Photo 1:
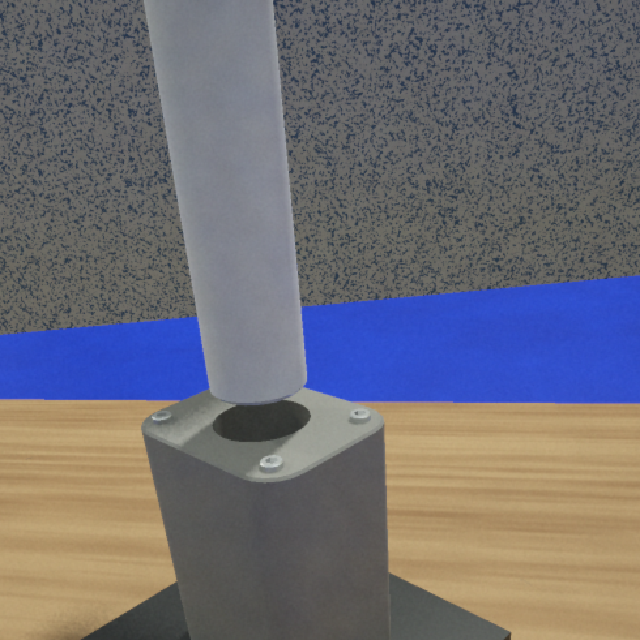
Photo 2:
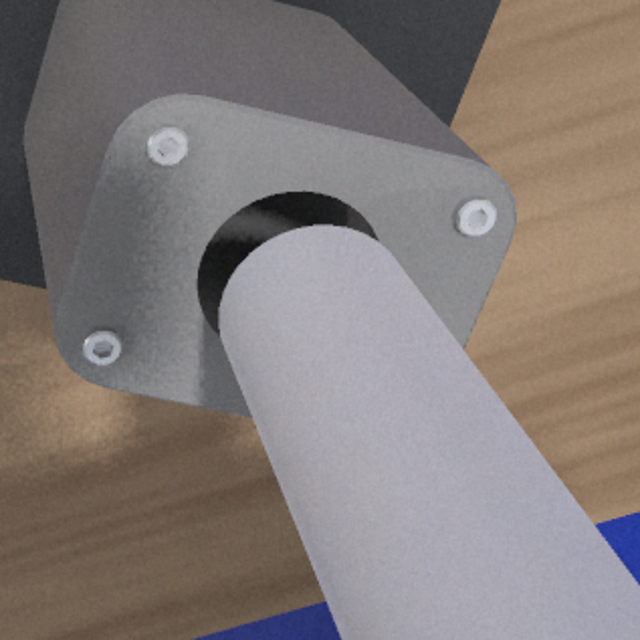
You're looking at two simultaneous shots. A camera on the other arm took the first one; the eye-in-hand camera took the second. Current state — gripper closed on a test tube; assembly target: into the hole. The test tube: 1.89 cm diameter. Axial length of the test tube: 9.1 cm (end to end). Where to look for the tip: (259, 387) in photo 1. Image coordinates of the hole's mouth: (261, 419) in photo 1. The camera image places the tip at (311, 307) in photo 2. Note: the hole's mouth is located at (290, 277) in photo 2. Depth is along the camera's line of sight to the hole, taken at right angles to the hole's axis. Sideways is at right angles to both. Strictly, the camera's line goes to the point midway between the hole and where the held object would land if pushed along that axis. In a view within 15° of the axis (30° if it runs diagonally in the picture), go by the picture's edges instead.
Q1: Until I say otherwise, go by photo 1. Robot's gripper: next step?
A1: It's lined up and straight, so push it straight in.
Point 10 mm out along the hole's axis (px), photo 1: (255, 372)
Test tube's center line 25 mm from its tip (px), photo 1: (241, 254)
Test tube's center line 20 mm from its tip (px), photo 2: (373, 418)
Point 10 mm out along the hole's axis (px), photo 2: (316, 324)
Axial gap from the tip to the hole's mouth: 6.8 mm
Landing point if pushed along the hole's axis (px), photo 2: (293, 276)
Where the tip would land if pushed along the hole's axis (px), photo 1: (263, 419)
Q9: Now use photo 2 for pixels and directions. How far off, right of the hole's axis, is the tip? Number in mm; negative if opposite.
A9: 0.4
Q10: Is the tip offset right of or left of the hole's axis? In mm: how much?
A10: 0.4 mm right
